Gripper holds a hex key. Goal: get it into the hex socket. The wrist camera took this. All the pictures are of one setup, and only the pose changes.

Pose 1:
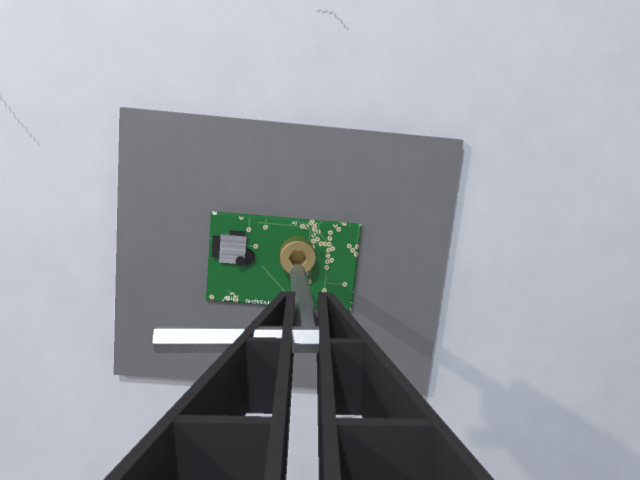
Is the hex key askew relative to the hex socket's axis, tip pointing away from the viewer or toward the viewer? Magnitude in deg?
7° away
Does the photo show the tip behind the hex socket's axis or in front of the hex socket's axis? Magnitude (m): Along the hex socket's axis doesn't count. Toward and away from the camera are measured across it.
0.0021 m behind
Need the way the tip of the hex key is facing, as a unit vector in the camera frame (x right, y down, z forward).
[-0.06, -0.11, 0.99]

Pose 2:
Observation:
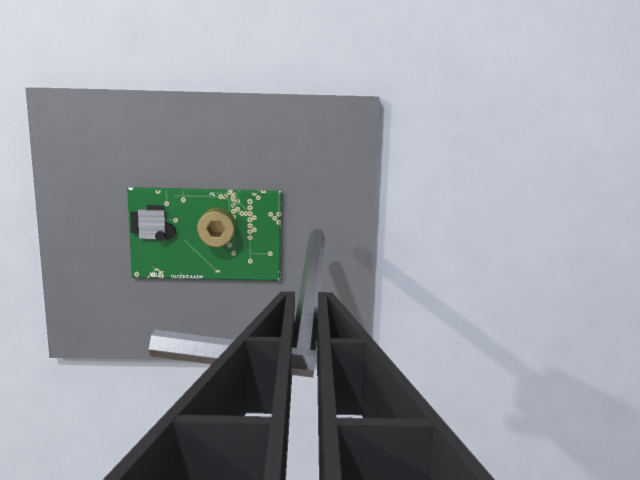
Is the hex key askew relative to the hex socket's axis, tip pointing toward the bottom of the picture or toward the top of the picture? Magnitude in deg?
3° up
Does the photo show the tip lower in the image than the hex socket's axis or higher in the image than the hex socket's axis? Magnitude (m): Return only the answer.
0.0007 m lower
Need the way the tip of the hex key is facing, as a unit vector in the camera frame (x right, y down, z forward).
[0.03, -0.30, 0.95]

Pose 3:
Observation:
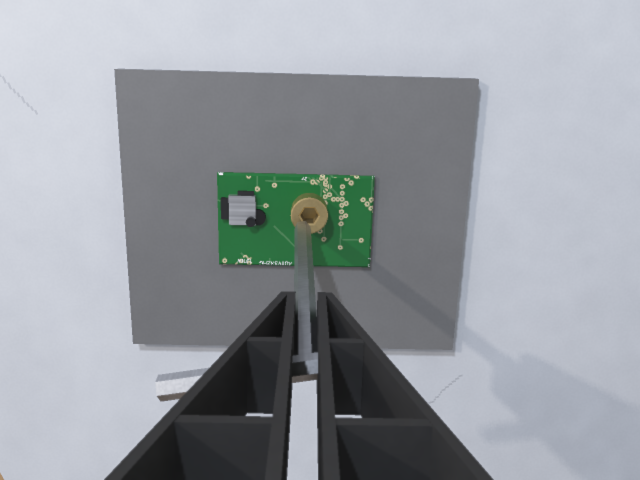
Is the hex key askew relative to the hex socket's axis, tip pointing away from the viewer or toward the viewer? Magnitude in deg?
3° toward
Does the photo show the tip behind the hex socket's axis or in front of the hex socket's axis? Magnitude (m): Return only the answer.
0.0031 m behind
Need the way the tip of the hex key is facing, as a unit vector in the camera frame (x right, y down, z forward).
[-0.04, -0.35, 0.94]

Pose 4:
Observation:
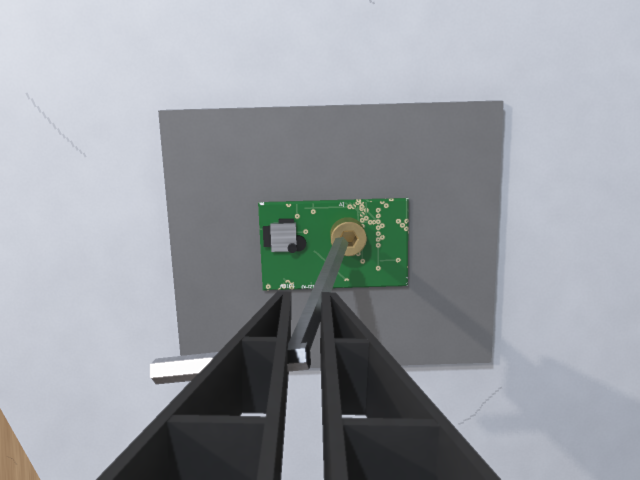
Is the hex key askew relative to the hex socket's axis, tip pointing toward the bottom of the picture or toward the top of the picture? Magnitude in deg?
0°
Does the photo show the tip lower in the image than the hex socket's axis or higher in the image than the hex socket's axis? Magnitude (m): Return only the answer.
0.0010 m higher
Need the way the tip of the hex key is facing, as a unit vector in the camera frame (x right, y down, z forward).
[0.14, -0.26, 0.96]

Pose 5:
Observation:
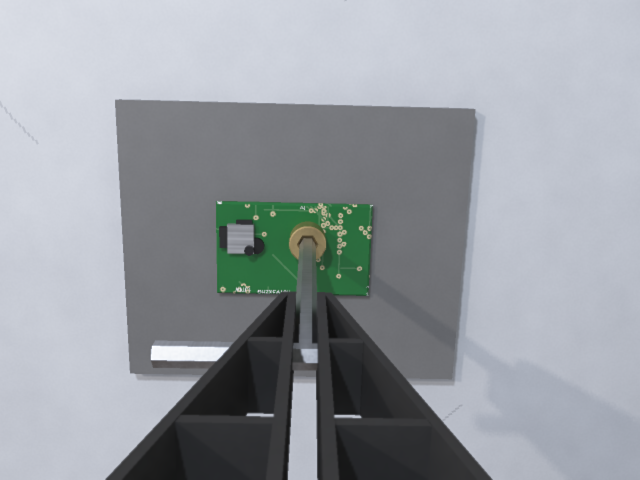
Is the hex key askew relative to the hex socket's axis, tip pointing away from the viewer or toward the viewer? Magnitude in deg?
0°
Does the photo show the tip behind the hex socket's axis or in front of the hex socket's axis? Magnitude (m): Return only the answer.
0.0000 m
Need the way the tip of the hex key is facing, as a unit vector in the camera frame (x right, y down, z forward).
[-0.01, -0.25, 0.97]

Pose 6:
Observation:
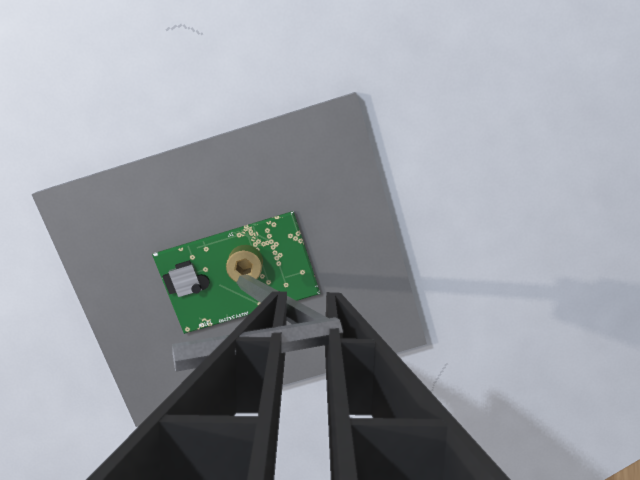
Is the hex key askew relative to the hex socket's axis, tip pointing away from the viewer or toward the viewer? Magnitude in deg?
17° away
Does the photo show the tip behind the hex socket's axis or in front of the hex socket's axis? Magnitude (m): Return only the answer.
0.0002 m behind
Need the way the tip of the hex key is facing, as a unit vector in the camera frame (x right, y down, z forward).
[-0.31, -0.05, 0.95]

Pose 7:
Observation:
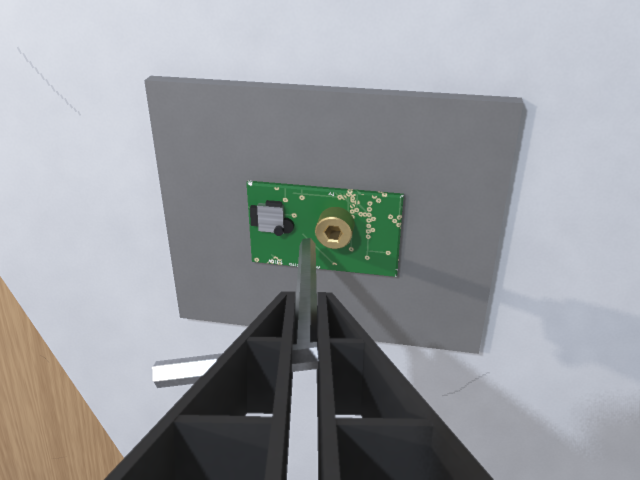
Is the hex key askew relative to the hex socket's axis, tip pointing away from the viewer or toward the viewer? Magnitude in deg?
20° away
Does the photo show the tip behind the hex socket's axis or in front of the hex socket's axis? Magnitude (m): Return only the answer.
0.0047 m behind
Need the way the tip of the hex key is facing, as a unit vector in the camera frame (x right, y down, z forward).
[-0.01, -0.25, 0.97]

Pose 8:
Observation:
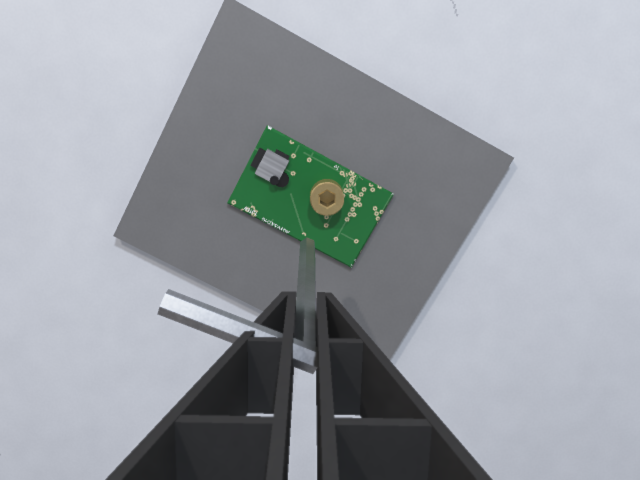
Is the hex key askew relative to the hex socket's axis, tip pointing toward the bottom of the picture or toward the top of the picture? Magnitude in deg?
0°
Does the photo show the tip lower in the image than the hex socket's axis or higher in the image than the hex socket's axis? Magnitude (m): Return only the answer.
0.0107 m lower
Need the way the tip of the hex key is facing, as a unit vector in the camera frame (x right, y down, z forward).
[-0.01, -0.25, 0.97]
